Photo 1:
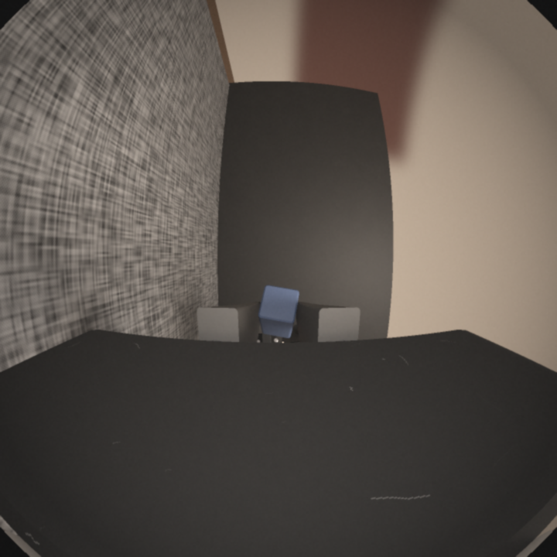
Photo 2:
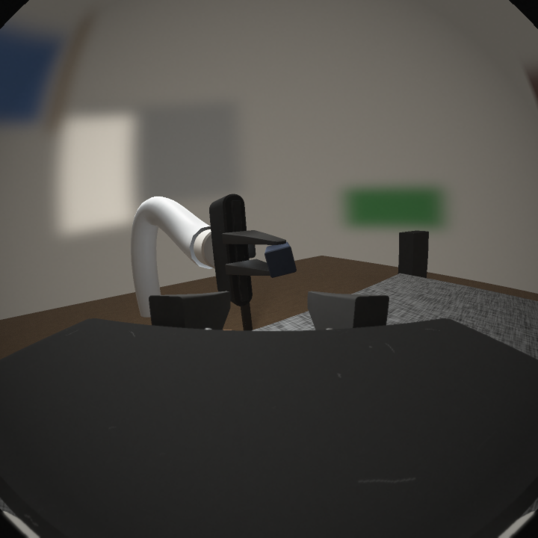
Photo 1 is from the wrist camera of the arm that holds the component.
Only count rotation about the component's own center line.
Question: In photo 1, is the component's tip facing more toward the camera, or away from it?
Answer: Away
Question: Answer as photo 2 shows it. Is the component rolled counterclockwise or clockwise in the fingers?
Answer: Counterclockwise
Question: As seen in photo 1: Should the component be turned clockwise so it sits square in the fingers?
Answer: No
